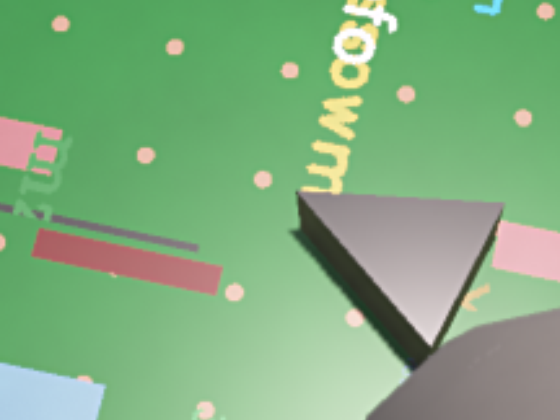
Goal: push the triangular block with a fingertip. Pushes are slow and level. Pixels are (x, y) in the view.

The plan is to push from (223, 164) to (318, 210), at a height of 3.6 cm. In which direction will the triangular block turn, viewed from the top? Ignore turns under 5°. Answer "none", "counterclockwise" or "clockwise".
none
